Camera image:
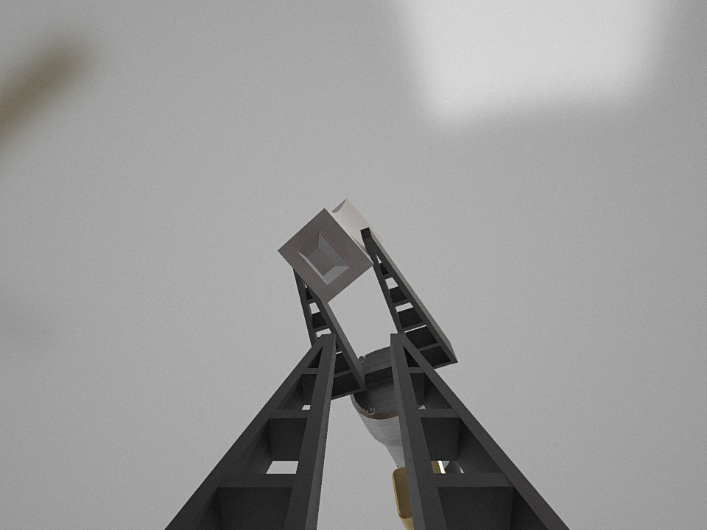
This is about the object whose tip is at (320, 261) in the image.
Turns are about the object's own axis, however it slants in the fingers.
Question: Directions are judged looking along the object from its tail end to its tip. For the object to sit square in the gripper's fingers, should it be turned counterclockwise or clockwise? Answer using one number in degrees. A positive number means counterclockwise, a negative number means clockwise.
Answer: 22
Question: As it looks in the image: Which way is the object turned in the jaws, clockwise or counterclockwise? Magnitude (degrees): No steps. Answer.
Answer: Counterclockwise, 22 degrees
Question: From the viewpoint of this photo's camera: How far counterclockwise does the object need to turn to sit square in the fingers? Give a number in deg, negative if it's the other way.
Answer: -22
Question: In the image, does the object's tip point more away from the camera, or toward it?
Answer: Toward
